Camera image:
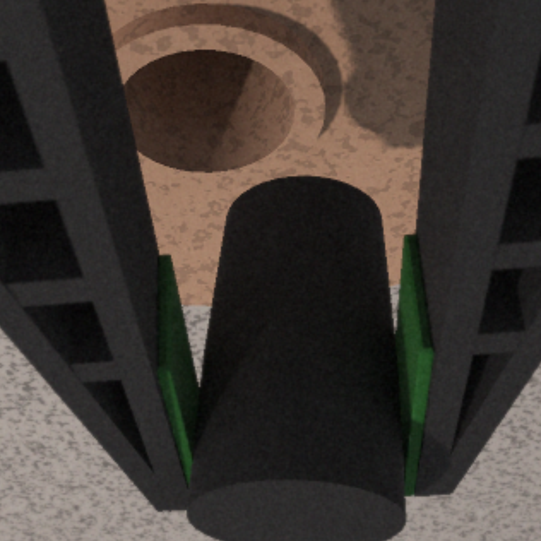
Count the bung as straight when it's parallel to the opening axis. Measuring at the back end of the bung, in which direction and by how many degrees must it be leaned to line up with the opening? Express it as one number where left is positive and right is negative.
-3°
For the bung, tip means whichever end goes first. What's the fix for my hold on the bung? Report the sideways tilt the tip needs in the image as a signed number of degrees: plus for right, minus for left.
-3°
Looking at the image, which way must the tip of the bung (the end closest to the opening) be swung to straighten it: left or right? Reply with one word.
left
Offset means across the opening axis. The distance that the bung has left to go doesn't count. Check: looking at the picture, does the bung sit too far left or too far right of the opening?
Too far right
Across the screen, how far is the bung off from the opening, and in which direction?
10.3 mm to the right
